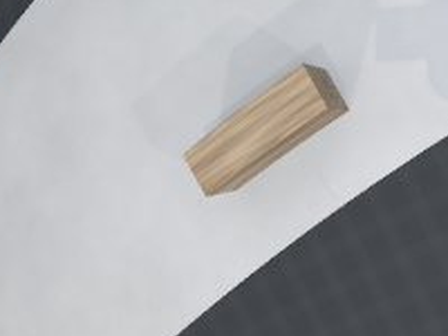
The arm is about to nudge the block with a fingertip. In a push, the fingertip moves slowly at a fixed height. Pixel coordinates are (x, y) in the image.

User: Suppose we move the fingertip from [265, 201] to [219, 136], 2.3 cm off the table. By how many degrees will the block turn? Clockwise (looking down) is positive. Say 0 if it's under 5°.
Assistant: 43
